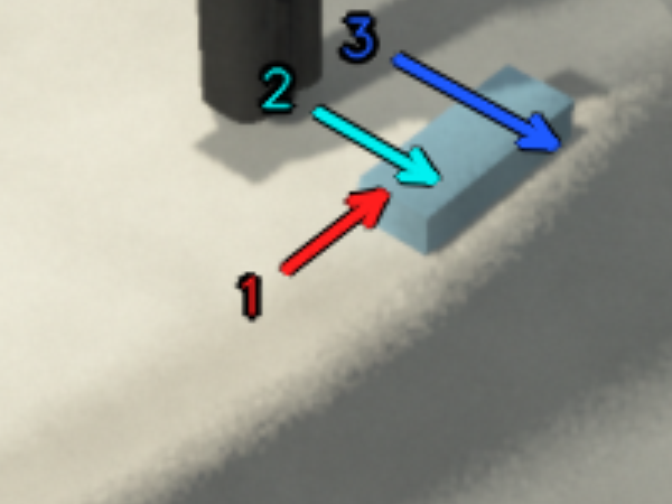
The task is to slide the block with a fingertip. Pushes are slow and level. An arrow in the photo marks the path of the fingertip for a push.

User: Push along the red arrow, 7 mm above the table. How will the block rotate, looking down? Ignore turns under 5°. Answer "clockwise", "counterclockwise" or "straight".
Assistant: straight
